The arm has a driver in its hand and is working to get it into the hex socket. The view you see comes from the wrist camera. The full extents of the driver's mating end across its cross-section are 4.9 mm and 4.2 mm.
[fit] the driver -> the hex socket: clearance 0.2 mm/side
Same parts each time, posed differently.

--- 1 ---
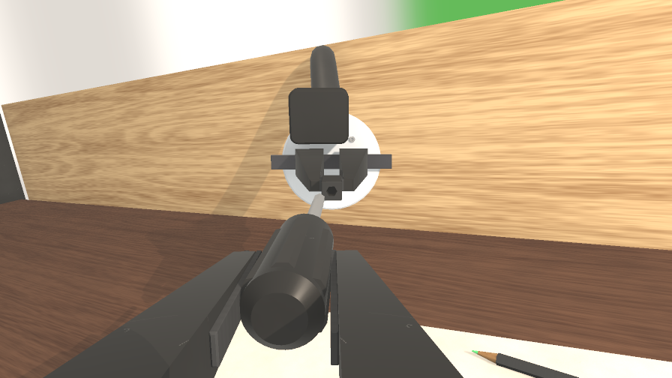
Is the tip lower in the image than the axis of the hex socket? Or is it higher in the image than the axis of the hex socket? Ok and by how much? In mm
1 mm lower
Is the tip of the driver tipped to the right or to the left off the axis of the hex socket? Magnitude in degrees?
2.6° right
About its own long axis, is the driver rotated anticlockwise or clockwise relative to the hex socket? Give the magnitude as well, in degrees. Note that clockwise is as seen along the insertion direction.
22.6° anticlockwise
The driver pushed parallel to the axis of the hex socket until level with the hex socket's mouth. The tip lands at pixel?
[320, 192]

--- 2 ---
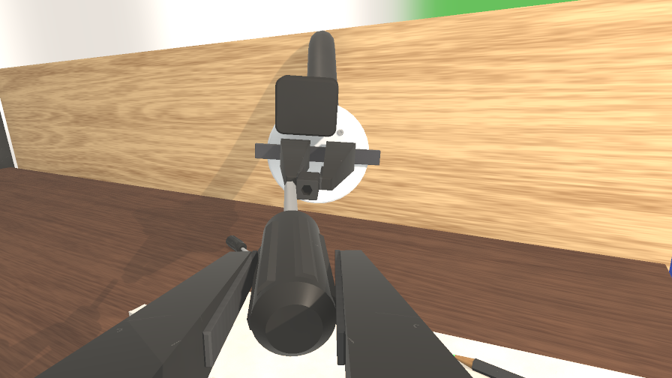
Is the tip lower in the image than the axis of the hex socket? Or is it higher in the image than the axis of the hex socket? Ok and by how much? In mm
3 mm higher
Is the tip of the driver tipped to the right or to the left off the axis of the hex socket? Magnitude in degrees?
6.3° left
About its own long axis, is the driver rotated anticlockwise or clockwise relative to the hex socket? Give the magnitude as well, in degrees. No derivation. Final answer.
6.1° anticlockwise
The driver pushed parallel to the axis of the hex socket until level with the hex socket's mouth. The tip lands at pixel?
[291, 183]

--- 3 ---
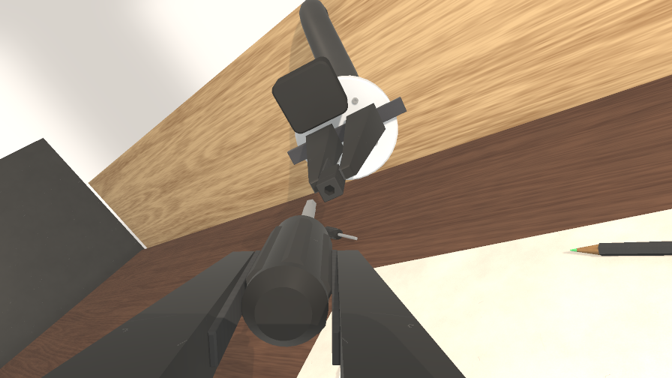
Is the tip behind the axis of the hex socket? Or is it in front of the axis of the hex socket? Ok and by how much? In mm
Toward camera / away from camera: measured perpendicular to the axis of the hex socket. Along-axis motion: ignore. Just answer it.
6 mm behind
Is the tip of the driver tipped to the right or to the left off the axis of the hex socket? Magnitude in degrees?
1.8° left
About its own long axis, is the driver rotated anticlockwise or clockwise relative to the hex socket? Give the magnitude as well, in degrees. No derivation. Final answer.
14.2° clockwise
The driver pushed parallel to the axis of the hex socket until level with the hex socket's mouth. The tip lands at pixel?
[313, 197]

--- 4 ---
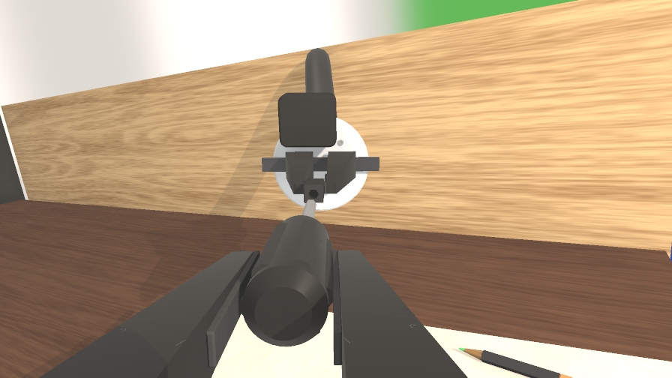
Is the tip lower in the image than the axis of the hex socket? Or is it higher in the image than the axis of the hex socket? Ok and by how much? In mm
0 mm
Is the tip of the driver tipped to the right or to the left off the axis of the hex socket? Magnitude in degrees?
0.0°
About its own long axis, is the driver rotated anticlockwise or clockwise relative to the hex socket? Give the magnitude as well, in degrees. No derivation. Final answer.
0.0°
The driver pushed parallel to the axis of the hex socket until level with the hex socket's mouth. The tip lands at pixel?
[313, 194]

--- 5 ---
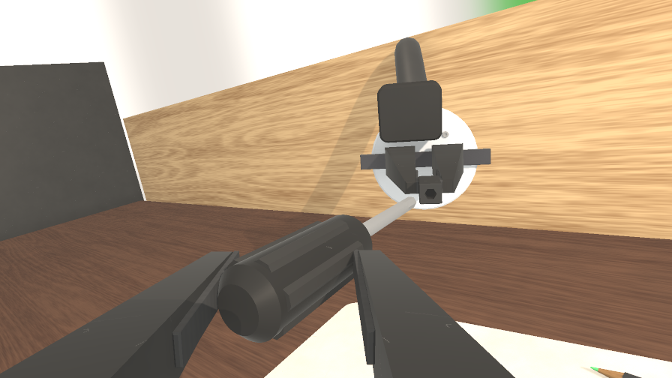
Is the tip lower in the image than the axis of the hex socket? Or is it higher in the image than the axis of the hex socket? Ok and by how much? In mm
1 mm lower
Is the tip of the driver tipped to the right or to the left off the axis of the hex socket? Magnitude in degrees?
18.9° right
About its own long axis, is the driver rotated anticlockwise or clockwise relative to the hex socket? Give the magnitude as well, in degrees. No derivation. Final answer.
0.9° anticlockwise
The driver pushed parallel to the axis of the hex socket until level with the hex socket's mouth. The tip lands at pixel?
[411, 196]

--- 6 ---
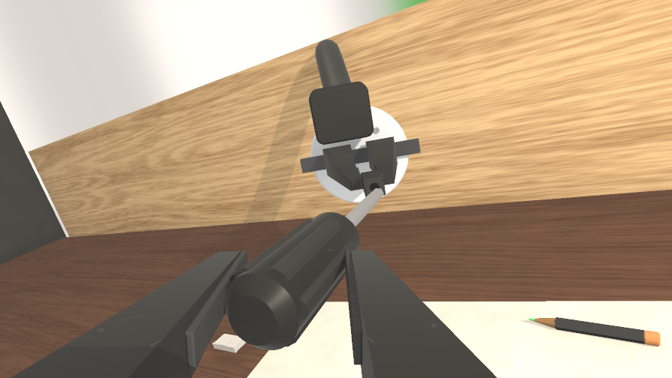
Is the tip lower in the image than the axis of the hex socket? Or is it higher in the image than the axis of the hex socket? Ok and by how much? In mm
2 mm higher
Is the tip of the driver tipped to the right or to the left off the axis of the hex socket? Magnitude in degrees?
19.1° right
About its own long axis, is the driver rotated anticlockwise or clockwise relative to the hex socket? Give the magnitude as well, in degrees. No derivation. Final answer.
10.4° clockwise
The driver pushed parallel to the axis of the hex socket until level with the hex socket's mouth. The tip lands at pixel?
[373, 183]

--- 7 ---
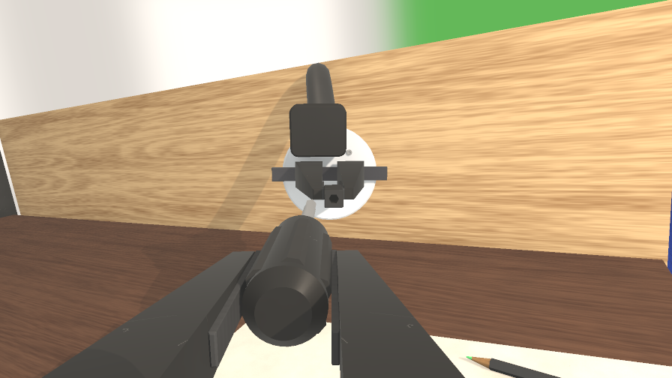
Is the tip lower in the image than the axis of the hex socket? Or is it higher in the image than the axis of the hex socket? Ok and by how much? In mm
2 mm higher
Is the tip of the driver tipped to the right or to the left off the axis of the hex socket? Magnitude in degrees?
1.1° right
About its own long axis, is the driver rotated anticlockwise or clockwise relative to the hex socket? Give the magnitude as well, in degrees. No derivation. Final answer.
12.7° anticlockwise
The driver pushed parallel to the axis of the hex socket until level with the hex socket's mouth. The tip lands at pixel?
[312, 194]
